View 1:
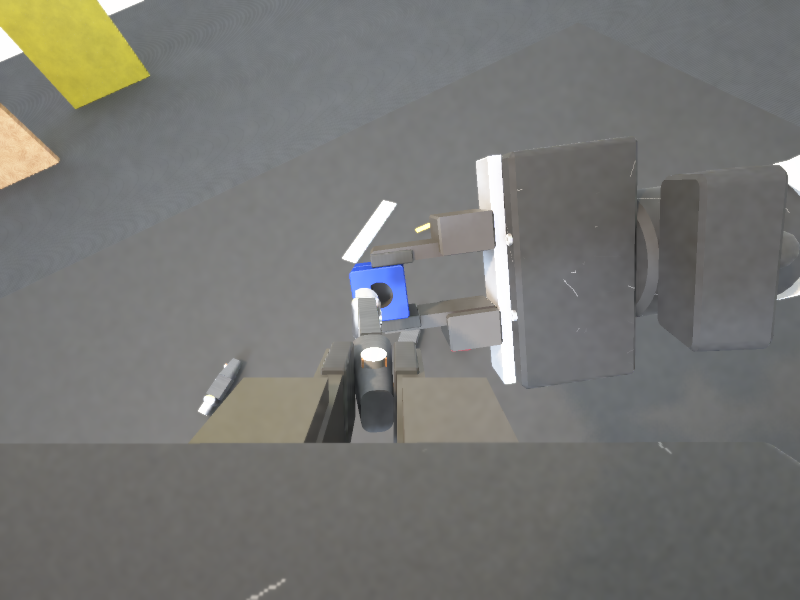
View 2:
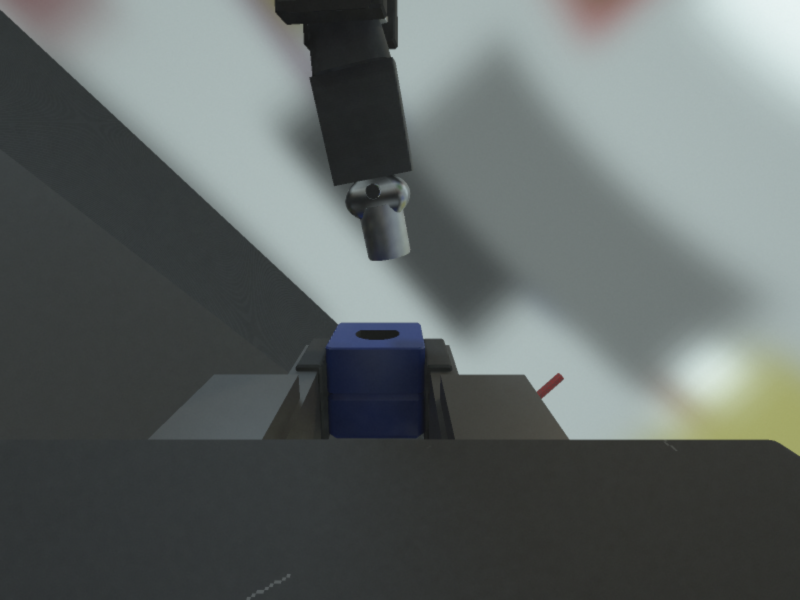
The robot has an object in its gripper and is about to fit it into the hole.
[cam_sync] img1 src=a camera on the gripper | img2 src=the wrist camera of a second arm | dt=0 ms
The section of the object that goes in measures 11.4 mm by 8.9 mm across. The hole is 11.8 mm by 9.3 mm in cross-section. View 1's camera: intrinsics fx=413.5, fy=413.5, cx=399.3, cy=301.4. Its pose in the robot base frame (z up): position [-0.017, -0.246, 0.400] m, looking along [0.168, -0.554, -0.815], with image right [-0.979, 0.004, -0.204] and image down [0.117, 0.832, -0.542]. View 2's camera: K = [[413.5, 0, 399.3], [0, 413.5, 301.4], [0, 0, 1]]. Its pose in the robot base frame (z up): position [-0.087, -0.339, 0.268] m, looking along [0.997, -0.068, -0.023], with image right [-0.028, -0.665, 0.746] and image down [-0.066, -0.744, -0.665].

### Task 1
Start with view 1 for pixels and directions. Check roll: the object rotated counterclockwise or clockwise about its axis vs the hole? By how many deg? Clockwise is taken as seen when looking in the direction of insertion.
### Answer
Clockwise, 7.6°
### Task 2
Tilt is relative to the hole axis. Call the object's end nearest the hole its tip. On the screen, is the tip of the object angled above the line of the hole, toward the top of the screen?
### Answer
Yes
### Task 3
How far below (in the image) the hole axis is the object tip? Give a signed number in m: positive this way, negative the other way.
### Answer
-0.0025
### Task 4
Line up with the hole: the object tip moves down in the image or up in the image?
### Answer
Down
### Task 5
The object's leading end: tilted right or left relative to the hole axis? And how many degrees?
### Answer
Left, 6.7°
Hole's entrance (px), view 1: (379, 295)
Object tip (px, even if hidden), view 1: (364, 300)
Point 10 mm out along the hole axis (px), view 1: (378, 300)
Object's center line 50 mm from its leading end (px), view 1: (372, 372)
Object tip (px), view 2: (389, 255)
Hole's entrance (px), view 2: (377, 333)
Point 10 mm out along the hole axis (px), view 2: (377, 296)
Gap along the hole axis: 0.0201 m
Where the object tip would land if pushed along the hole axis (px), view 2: (390, 328)
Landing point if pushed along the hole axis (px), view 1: (367, 289)
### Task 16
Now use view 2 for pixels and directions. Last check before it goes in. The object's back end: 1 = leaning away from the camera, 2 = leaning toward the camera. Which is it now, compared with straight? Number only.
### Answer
2
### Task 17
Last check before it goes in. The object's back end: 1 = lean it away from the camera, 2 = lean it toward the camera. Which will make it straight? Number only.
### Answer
1
